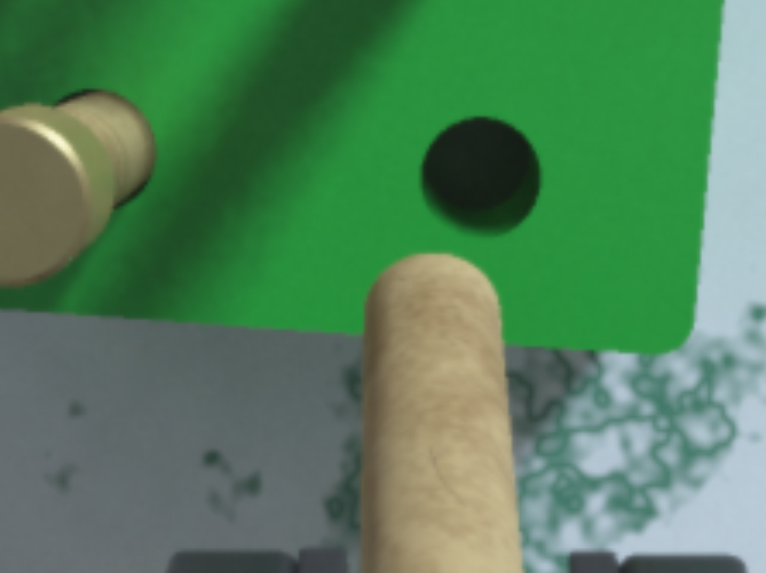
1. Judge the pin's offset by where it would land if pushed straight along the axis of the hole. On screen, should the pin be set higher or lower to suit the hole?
higher

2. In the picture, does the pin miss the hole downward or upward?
It misses downward in the picture.

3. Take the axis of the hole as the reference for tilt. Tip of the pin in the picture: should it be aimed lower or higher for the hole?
lower

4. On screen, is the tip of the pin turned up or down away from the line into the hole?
up

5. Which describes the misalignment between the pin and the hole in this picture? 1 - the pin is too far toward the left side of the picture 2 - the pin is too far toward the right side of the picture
1
